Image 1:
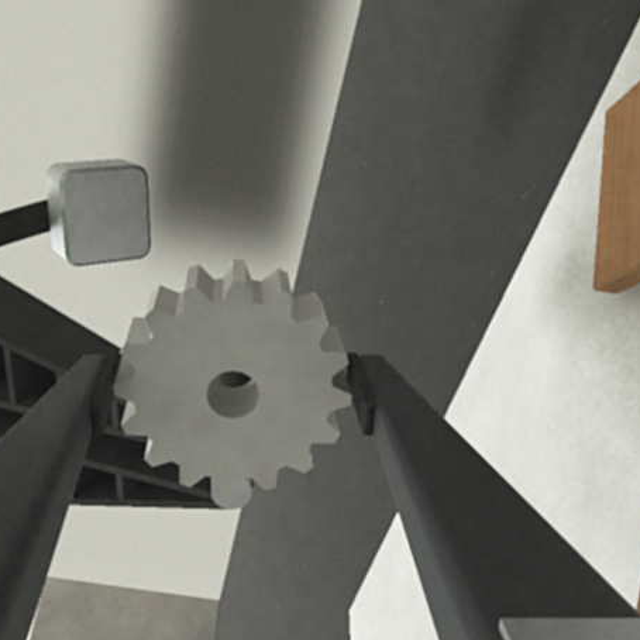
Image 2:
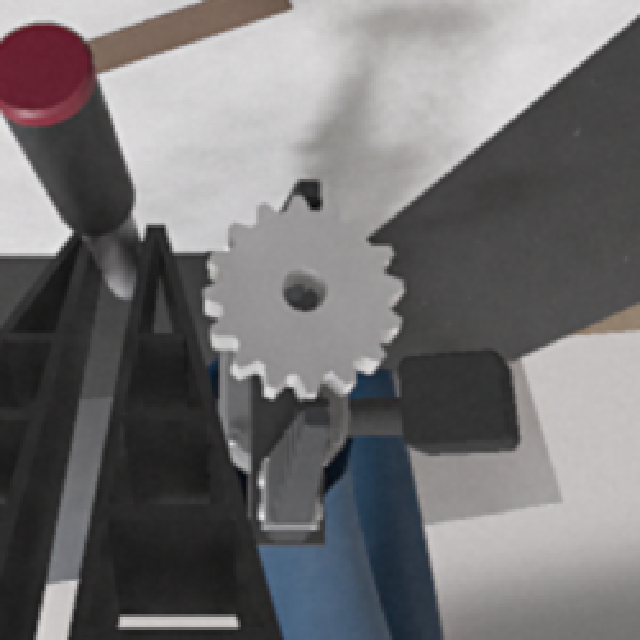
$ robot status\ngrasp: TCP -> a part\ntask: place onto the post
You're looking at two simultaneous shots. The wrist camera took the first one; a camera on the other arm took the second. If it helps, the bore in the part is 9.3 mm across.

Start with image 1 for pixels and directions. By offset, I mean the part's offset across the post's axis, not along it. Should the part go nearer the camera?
No
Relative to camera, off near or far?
Near
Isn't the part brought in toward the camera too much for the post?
Yes
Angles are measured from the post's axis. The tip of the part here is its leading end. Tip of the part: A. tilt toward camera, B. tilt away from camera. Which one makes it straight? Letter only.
B
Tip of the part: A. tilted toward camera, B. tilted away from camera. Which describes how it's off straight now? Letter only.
A
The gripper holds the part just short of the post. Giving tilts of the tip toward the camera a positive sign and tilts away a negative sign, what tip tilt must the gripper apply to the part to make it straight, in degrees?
-2°
